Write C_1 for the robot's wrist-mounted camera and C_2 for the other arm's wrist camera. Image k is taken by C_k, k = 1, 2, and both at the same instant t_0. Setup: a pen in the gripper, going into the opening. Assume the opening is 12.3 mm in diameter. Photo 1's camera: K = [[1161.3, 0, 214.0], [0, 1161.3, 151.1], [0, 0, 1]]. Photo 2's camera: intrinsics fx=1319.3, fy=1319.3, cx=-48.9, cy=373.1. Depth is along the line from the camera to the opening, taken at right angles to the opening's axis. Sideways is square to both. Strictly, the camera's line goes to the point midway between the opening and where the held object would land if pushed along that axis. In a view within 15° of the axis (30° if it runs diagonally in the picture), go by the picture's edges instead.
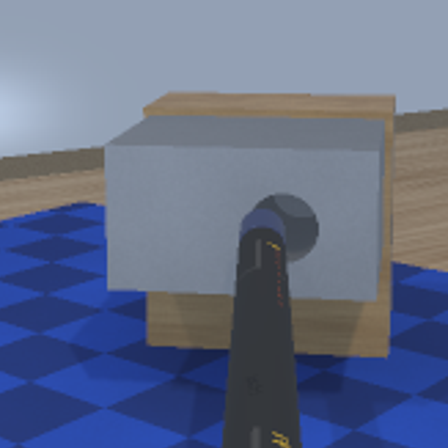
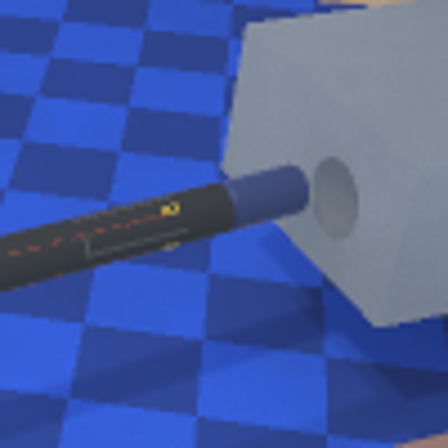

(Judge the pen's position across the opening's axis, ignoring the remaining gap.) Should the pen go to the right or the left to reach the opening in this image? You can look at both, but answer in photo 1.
The right
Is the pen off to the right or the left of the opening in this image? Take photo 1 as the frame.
The left
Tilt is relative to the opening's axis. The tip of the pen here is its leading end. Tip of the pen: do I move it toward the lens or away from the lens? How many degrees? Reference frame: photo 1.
Toward the lens, 4°
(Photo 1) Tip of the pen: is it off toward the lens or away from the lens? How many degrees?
Away from the lens, 4°
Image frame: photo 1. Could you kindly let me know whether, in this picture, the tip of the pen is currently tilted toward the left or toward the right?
The tip is tilted toward the left.
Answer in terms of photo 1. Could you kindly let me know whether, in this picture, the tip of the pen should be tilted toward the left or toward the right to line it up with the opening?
The tip should be tilted toward the right.
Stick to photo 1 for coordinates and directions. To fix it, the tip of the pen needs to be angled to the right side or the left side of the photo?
It needs to be angled to the right side.
